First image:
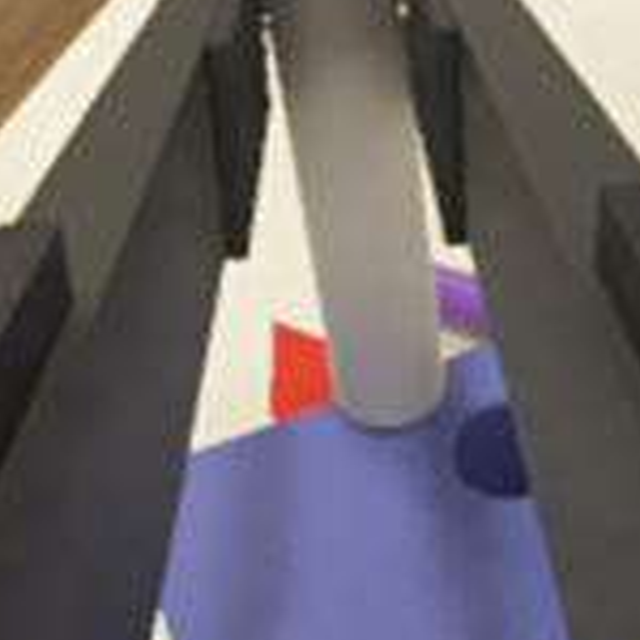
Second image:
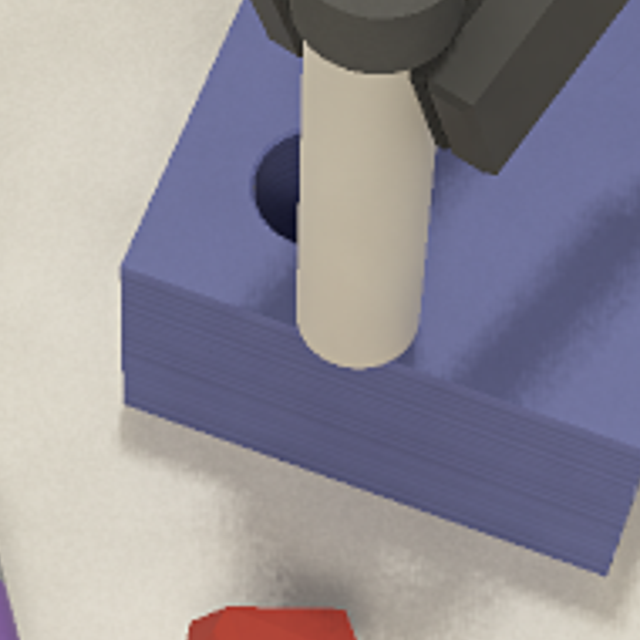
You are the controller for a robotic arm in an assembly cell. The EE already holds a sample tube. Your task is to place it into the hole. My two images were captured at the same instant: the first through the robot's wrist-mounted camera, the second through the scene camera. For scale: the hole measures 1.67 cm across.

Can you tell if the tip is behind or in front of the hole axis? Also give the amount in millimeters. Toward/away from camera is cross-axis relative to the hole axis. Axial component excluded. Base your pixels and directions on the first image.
12 mm behind
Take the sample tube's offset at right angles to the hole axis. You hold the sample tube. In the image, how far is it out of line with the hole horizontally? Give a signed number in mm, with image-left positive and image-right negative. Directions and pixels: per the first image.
+15 mm
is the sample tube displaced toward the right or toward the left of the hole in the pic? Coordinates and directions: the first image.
toward the left
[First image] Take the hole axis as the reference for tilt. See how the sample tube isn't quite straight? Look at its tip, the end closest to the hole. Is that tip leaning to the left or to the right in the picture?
Left
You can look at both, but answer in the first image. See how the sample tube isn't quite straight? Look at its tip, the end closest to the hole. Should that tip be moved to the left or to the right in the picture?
Right
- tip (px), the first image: [390, 391]
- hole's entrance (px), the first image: [514, 445]
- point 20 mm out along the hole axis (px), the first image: [502, 335]
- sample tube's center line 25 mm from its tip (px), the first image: [370, 250]
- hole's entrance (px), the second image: [321, 186]
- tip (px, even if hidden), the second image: [357, 318]
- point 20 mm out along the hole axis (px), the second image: [329, 101]
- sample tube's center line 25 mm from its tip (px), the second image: [364, 210]
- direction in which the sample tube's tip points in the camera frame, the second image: [0.00, 0.48, 0.88]
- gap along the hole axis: 1 mm
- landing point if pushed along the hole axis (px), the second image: [357, 322]
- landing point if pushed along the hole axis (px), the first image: [391, 397]
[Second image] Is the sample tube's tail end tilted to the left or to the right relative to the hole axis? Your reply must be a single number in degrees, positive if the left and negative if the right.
2
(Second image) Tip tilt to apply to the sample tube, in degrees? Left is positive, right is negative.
+2°
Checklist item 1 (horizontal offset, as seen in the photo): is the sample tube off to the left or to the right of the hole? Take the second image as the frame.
Right
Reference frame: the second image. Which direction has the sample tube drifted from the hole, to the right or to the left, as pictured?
It has drifted to the right.
